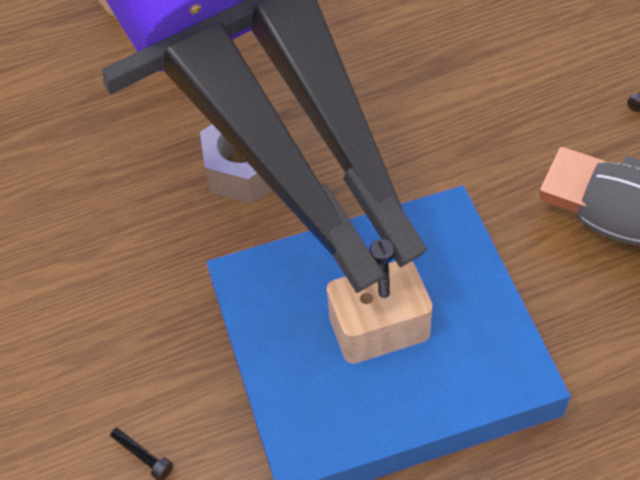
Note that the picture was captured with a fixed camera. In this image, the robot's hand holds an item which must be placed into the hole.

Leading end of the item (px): (384, 293)
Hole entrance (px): (366, 298)
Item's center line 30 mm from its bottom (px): (381, 248)
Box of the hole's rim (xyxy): [359, 292, 373, 304]
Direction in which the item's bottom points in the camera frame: [0.08, 0.62, 0.78]
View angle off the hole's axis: 30 degrees
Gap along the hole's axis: 2.7 mm
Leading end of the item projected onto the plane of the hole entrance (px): (384, 297)
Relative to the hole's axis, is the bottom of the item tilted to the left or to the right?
Right
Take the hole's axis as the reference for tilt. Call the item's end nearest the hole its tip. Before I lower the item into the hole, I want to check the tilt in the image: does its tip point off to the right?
Yes
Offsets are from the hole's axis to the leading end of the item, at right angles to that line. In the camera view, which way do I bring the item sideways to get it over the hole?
To the left
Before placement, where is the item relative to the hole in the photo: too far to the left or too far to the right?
It's too far to the right.
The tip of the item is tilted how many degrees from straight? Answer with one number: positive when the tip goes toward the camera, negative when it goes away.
+5°
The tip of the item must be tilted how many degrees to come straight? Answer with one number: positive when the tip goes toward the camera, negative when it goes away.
-5°
